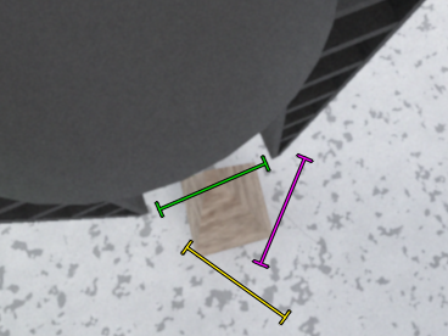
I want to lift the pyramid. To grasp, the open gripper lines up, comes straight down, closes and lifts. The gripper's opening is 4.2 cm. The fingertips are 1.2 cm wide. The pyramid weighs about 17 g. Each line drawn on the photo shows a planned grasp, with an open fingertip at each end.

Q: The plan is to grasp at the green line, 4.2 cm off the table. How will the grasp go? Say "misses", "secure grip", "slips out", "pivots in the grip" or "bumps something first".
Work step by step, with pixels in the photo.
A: Open fingertips: (159, 209) and (265, 163)
Way in: clear.
The fingers overlap it by 2.1 cm from their tips.
Width at the pads: 1.4 cm
Once gripped, the pads press on it about 15° from head-on.
Weight: about 17 g
Center of mass: (222, 201), 0.1 cm horizontally from the middle of where it's gripped
The pads can hold that.
Answer: secure grip
